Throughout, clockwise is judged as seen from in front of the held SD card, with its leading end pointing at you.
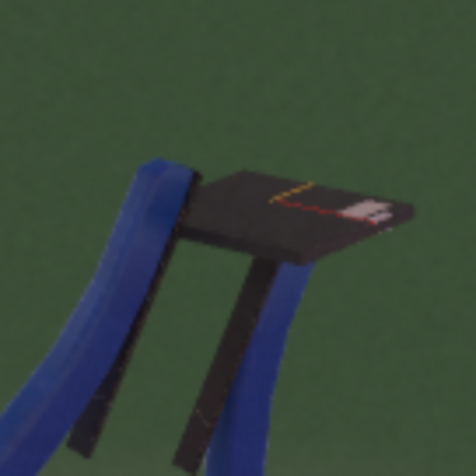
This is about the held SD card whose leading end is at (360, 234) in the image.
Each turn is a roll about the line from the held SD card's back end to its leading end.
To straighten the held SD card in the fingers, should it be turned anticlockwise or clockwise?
clockwise
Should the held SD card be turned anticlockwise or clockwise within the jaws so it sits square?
clockwise
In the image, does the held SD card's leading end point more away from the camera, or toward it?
toward
